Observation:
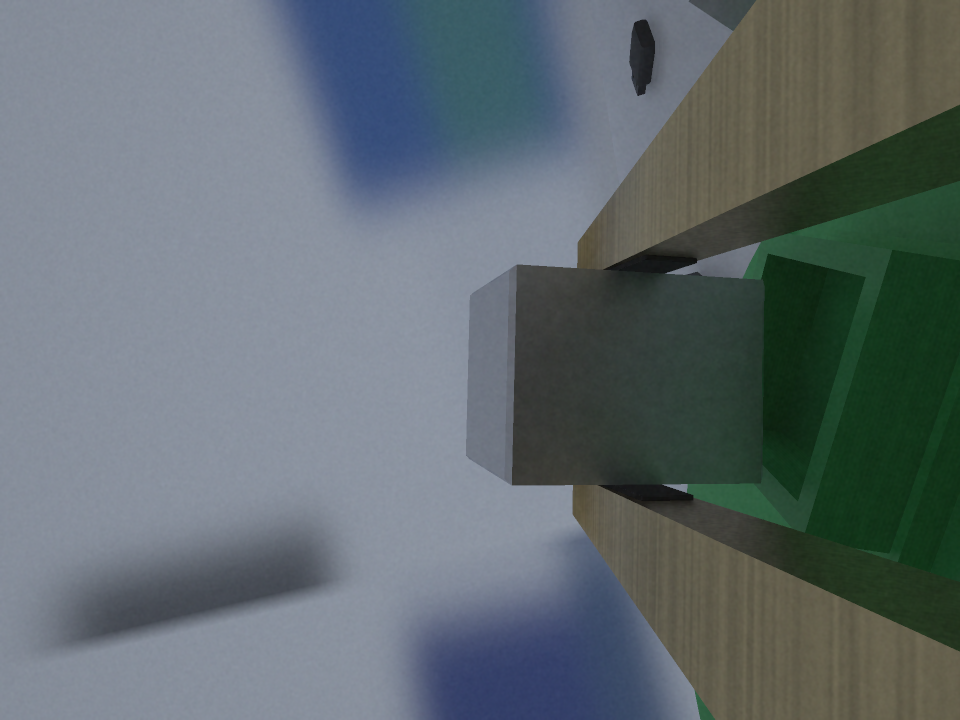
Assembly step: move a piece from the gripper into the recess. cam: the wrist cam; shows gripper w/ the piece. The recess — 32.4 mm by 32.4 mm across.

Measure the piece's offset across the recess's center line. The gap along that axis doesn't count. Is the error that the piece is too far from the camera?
Yes

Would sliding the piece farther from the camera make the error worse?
Yes

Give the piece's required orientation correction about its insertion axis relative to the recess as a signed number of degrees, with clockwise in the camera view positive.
17°

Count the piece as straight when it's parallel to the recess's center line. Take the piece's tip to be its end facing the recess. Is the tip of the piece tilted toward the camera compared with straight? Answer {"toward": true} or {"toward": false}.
{"toward": false}

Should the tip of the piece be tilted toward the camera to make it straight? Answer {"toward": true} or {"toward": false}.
{"toward": true}

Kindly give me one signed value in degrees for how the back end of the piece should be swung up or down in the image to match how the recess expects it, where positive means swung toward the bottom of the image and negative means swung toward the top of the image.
-6°

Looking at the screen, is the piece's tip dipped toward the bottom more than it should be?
No

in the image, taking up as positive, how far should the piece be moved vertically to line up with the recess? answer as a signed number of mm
+4.5 mm
